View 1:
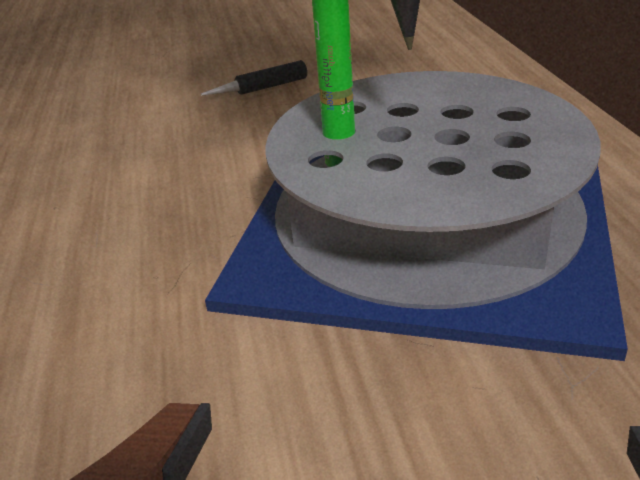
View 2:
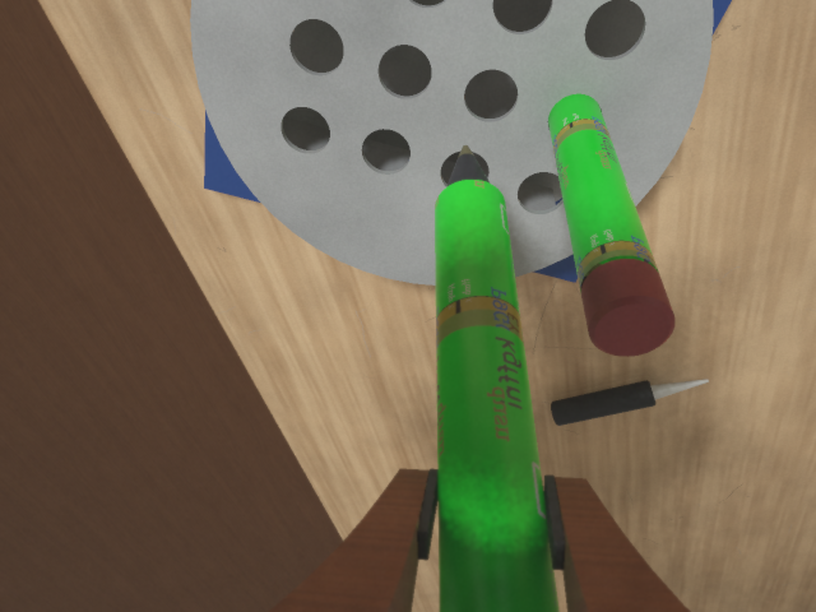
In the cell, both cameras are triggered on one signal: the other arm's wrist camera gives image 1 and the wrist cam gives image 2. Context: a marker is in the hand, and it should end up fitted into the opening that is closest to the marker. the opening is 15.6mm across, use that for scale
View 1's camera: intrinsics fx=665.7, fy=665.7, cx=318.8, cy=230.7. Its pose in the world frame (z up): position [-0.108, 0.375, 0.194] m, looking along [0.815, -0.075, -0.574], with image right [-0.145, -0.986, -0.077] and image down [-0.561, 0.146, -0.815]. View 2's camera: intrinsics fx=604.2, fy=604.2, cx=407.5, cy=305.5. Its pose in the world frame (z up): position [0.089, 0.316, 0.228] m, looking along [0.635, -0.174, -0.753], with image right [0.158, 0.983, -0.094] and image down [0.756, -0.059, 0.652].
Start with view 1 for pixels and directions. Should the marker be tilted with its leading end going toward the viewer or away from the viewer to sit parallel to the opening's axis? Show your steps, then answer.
Leading end at (409, 49)
10 mm back along its center line: (407, 25)
If it were straight, that would be at (409, 25)
The difference has a component of 1.1 px away from the viewer
At about 0.81 px/mm, that's 1.1 / 0.81 = 1.4 mm
Its tail end leans asin(1.4 / 10) = 8° that way, so its leading end points toward the viewer
Answer: Away

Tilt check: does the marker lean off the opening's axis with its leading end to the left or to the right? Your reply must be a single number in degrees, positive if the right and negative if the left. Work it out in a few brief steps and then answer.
Leading end at (409, 49)
10 mm back along its center line: (407, 25)
If it were straight, that would be at (409, 25)
The difference has a component of 2.1 px to the left
At about 2.47 px/mm, that's 2.1 / 2.47 = 0.9 mm
Its tail end leans asin(0.9 / 10) = 5° that way, so its leading end points to the right
Answer: 5

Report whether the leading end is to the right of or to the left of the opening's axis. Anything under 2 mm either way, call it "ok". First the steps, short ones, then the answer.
Leading end at (409, 49), opening at (394, 134)
Gap along the axis ≈ 40.5 mm
Pushed straight in, it lands at (409, 136)
Its miss has a component of 15.5 px to the right
Scale that way ≈ 2.22 px/mm
Offset = 15.5 / 2.22 = 7.0 mm
Answer: Right

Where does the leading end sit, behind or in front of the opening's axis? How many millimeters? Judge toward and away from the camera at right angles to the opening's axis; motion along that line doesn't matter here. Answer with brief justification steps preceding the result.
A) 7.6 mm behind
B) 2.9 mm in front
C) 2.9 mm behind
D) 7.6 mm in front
View 1: leading end at (409, 49), opening at (394, 134)
View 2: leading end at (465, 147), opening at (490, 96)
Let g be the gap along the axis, d the offset away from view 1's camera, and s the offset to the right in view 1
s ≈ 7.0 mm
In view 1 it looks 34.7 mm out along the axis: 0.89 g + 0.46 d - 0.01 s = 34.7
In view 2 it looks 11.1 mm out along the axis: 0.37 g + 0.91 d - 0.18 s = 11.1
Solving: g = 40.6 mm, d = -2.9 mm
Answer: B
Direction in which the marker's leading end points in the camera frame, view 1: [0.15, 0.88, 0.45]
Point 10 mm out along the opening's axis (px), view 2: (491, 110)
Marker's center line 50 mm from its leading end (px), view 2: (476, 305)
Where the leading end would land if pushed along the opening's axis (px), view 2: (468, 84)
